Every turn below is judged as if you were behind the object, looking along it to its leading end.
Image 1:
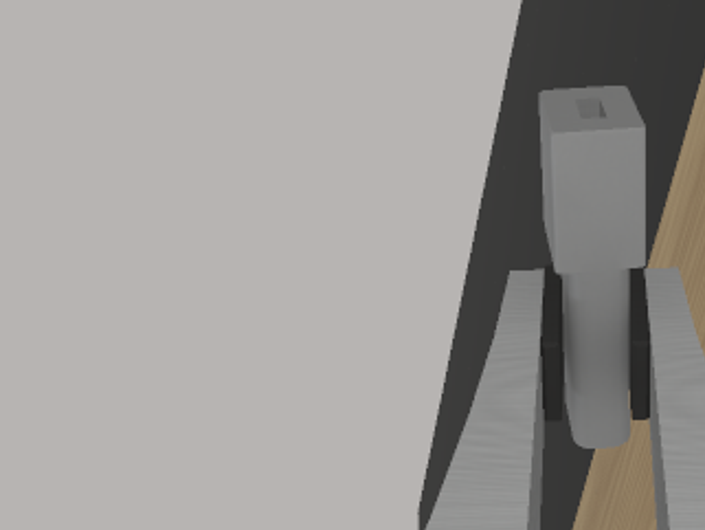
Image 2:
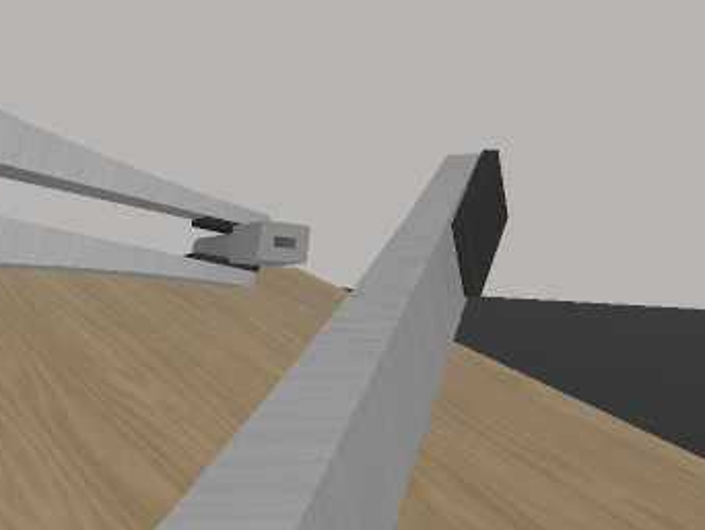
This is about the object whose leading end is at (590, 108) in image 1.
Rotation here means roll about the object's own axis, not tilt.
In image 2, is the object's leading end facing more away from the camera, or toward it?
toward

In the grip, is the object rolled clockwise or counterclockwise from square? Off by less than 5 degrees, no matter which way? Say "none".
clockwise
